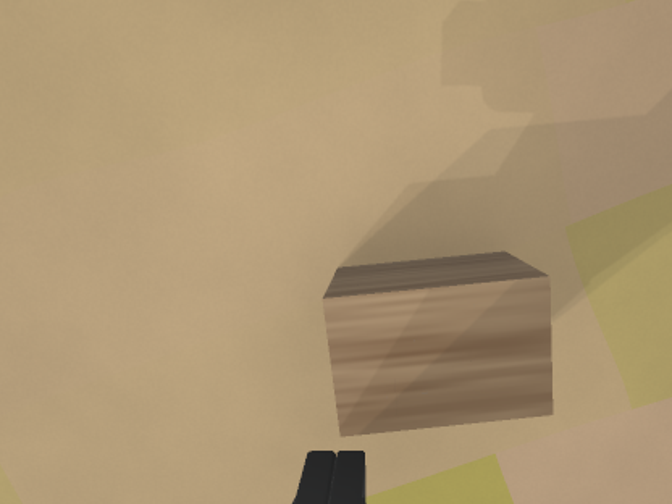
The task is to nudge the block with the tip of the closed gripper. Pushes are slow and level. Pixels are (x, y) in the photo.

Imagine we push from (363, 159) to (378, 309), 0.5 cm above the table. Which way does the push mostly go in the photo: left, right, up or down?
down

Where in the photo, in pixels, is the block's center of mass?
(432, 332)

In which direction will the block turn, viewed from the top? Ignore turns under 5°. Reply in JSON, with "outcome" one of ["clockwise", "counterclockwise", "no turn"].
{"outcome": "counterclockwise"}
